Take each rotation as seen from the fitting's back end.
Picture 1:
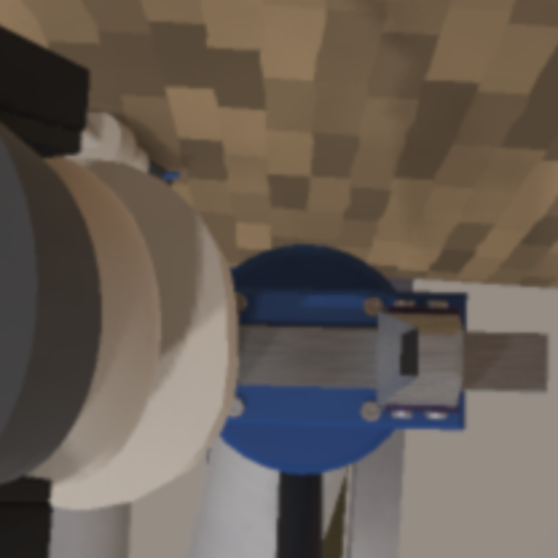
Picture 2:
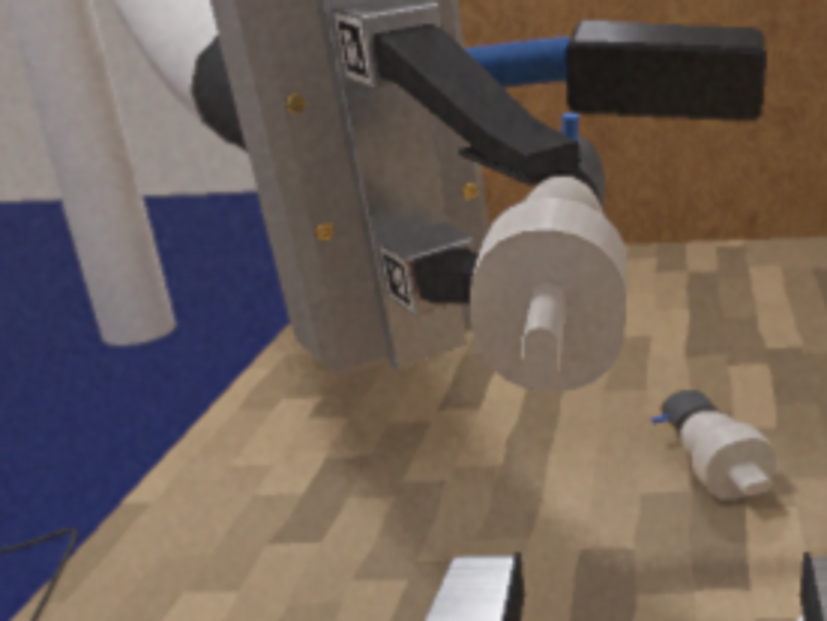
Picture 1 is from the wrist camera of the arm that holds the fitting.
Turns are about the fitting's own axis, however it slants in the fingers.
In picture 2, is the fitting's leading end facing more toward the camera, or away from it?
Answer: Toward
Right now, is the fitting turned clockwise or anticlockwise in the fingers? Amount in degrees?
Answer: Anticlockwise, 6°
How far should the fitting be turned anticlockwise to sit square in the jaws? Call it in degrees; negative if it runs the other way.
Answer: -6
